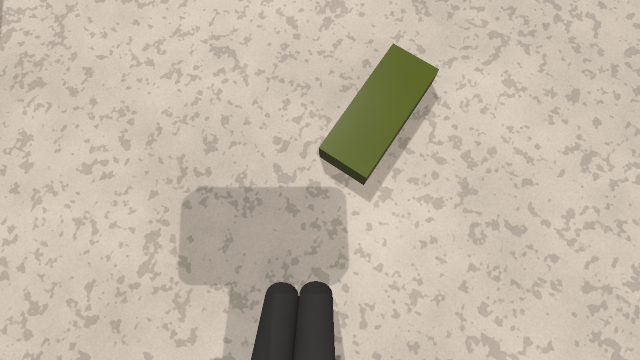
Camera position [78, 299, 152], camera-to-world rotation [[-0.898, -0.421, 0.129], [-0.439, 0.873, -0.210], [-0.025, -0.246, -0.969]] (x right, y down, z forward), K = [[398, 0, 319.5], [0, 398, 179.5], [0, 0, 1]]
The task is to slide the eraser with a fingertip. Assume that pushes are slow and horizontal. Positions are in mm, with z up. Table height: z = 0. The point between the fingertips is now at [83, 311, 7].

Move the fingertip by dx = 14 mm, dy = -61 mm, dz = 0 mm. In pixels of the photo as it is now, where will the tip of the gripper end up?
[338, 143]

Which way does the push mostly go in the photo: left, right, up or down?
up

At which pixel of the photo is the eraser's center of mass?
[378, 113]

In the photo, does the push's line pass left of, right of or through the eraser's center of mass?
Left of it

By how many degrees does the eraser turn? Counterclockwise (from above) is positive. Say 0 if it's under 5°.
-8
